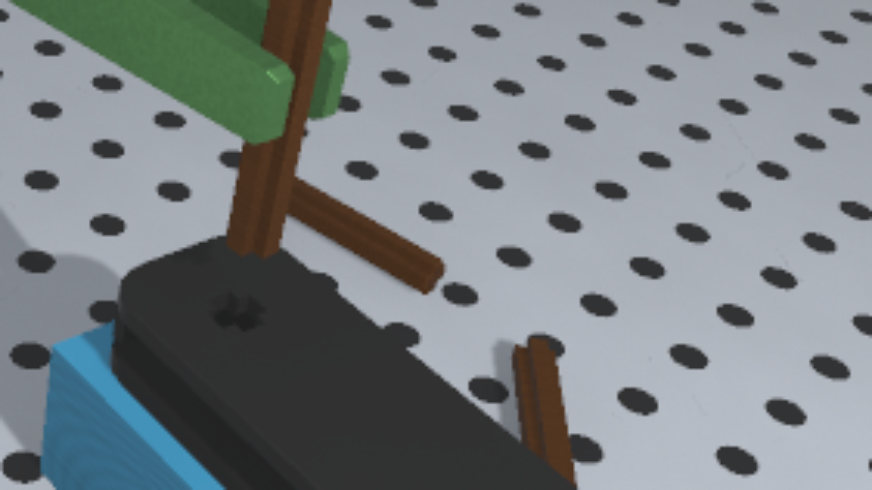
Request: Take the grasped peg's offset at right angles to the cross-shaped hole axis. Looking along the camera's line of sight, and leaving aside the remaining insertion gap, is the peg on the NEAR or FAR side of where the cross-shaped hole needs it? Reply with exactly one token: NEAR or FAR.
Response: FAR
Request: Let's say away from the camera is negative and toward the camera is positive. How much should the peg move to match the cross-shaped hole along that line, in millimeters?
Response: +1.6 mm
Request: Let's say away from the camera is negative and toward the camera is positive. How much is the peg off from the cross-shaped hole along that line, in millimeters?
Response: -1.6 mm
